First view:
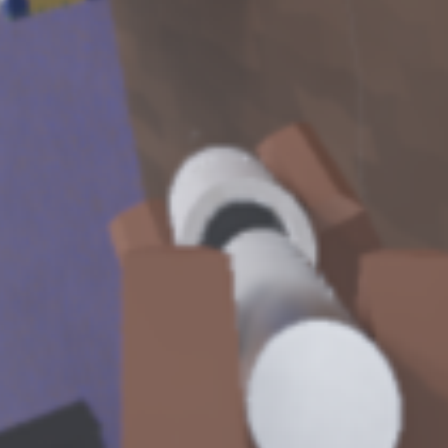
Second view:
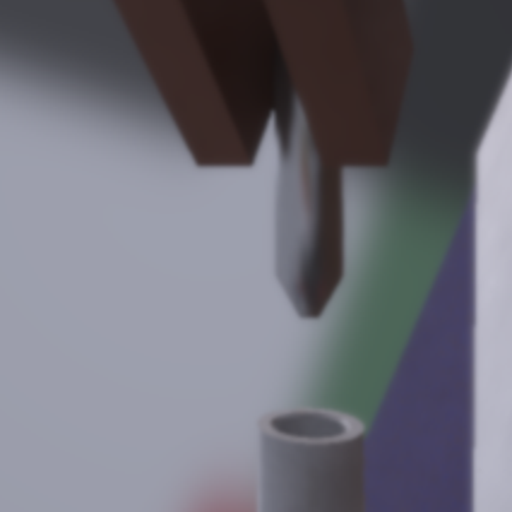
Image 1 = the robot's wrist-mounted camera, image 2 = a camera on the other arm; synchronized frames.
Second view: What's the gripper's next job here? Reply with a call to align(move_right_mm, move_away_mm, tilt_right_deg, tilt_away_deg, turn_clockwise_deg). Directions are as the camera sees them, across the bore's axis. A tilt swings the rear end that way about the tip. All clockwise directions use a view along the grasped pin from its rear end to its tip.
align(0.0, 0.1, 0, 0, 0)
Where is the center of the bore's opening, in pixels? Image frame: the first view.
[247, 251]
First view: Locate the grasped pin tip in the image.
[258, 276]
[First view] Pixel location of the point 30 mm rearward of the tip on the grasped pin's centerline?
[314, 387]
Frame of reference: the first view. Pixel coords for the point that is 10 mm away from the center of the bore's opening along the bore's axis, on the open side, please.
[259, 274]
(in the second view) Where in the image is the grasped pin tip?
[309, 316]
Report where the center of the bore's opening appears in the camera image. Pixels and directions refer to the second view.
[310, 424]
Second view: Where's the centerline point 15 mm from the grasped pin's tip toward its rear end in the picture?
[308, 152]
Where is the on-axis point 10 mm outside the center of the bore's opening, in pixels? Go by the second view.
[309, 314]
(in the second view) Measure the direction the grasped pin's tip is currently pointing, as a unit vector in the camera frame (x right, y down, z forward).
[0.00, 1.00, -0.01]
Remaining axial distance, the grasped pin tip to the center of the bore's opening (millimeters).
10 mm
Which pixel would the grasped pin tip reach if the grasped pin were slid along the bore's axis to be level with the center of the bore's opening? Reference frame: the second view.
[309, 424]
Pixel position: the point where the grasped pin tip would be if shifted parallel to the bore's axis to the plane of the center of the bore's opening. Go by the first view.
[247, 253]
